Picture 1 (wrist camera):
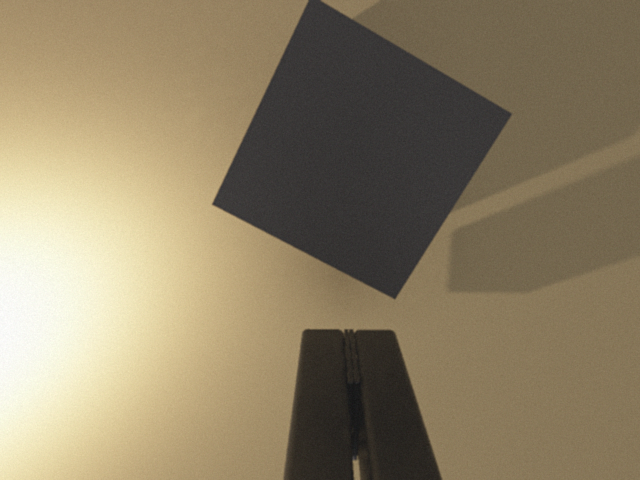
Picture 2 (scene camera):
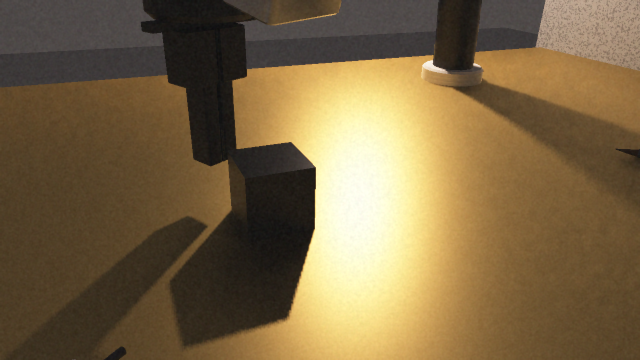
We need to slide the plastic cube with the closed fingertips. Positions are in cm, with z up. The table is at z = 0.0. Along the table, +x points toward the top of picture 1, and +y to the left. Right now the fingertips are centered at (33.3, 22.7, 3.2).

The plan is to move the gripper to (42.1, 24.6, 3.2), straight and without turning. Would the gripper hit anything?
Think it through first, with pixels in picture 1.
Path of the gripper's tip: (348, 362) to (273, 30)
Height above the table: 3.2 cm to 3.2 cm
After 1.8 cm, a finger hits the plastic cube at (382, 273).
Answer: Yes

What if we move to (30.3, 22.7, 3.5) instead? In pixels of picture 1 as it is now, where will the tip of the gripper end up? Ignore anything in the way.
(346, 457)
